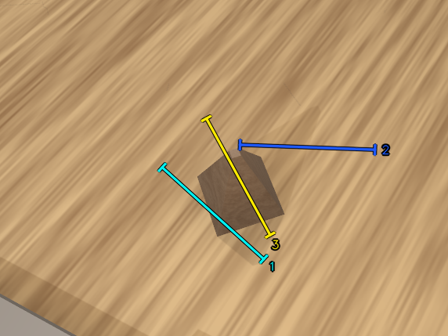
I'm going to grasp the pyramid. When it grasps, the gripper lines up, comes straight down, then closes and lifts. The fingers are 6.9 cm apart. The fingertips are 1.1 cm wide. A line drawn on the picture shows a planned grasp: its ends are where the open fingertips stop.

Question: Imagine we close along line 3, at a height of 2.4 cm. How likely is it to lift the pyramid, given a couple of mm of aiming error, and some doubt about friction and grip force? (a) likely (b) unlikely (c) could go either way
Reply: a
